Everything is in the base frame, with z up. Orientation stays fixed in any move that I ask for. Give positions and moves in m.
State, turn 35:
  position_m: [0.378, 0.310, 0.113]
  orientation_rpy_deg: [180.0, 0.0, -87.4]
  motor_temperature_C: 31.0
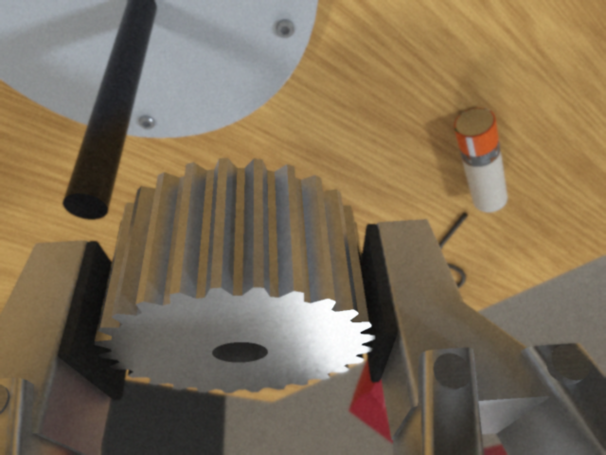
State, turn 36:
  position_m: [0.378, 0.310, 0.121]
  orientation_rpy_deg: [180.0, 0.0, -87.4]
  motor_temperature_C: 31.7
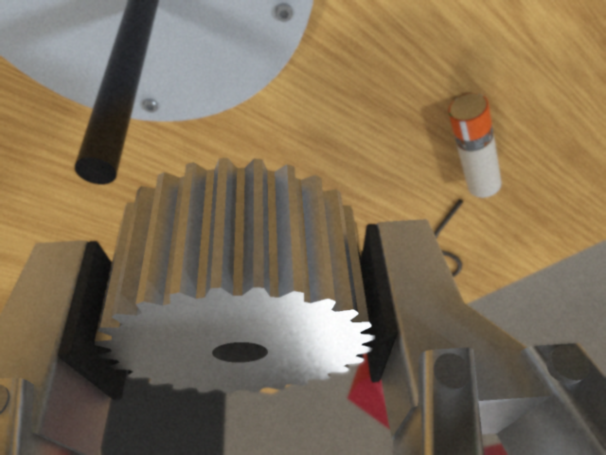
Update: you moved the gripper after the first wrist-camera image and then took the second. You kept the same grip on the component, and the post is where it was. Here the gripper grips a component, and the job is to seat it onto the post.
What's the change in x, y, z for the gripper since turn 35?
[0.000, 0.000, 0.008]

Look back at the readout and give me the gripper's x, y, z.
[0.378, 0.310, 0.121]

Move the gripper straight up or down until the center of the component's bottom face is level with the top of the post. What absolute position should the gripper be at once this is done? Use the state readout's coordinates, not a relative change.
[0.378, 0.310, 0.112]
